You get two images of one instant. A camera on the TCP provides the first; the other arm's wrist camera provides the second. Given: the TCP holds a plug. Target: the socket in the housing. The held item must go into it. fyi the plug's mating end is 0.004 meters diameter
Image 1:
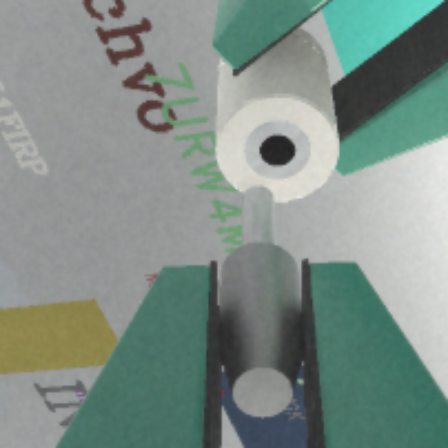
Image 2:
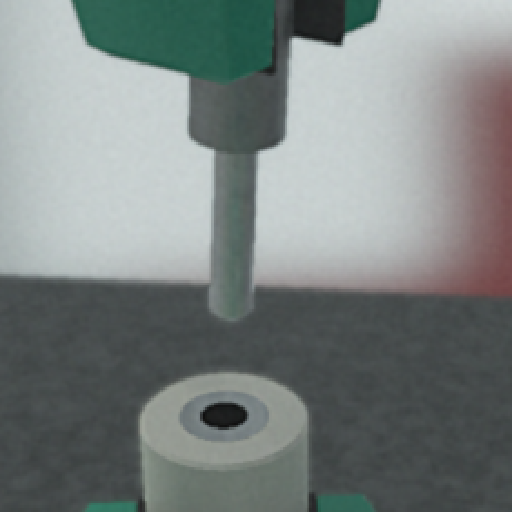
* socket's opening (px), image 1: [277, 150]
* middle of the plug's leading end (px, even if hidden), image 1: [257, 198]
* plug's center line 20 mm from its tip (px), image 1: [260, 286]
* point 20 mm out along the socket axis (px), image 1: [282, 237]
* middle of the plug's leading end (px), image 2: [230, 312]
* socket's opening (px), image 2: [224, 415]
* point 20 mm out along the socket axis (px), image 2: [218, 223]
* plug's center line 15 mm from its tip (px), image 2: [235, 165]
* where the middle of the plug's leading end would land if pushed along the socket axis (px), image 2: [232, 399]
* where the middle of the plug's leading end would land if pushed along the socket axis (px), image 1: [256, 158]

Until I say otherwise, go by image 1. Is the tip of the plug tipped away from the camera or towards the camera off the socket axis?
away

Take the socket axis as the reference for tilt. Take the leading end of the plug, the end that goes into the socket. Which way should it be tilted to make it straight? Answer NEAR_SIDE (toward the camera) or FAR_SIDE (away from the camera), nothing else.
NEAR_SIDE

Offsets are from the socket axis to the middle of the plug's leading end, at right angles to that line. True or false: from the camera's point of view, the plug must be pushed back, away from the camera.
False

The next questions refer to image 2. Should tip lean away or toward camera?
toward

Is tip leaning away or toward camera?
away

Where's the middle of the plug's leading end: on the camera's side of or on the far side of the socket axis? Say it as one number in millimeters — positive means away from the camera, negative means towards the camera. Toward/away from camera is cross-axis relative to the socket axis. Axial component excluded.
2.8
